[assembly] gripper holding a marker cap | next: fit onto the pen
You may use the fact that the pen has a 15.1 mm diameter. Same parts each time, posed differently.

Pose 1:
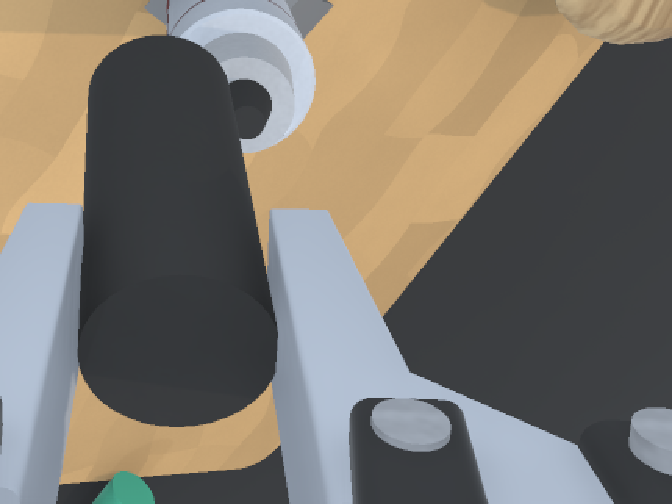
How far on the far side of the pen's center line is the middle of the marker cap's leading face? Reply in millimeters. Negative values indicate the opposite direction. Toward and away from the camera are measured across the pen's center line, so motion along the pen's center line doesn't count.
-4.9
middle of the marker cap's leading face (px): (158, 96)
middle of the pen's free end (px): (247, 122)
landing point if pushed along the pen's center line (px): (158, 91)

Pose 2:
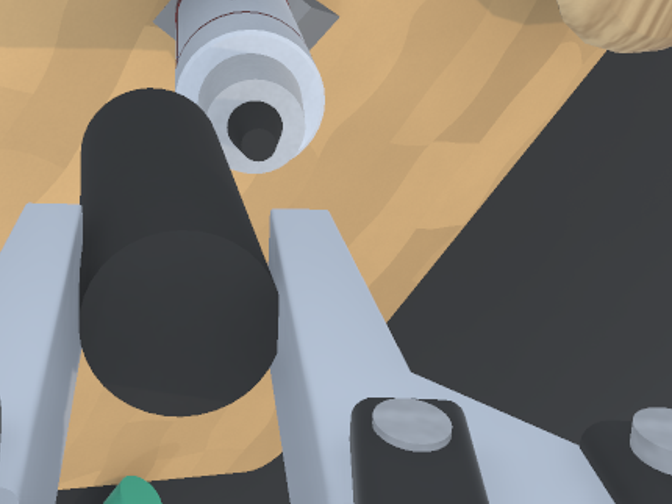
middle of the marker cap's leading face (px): (149, 154)
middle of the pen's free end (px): (258, 145)
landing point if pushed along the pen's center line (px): (150, 147)

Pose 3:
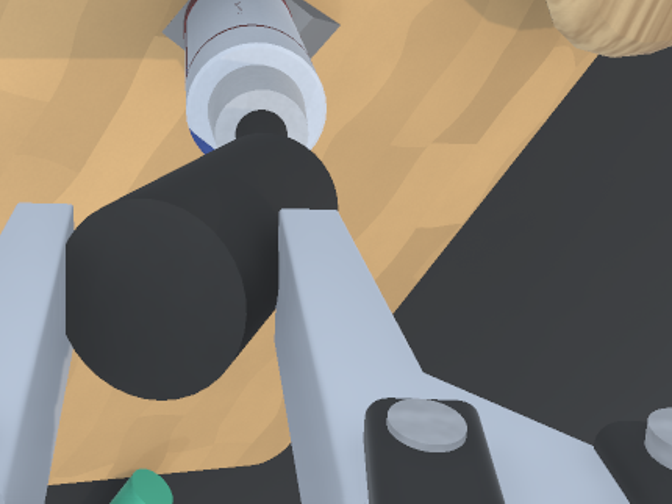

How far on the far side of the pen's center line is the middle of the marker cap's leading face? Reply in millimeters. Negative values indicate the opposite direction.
1.4
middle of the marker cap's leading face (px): (267, 202)
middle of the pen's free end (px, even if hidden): (265, 151)
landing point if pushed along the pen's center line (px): (259, 162)

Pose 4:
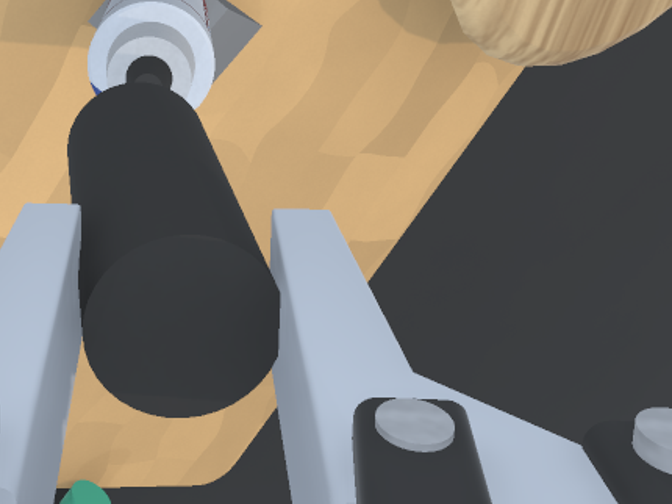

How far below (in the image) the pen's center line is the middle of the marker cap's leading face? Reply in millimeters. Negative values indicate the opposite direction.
1.8
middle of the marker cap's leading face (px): (136, 147)
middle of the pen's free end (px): (147, 88)
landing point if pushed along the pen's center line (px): (143, 99)
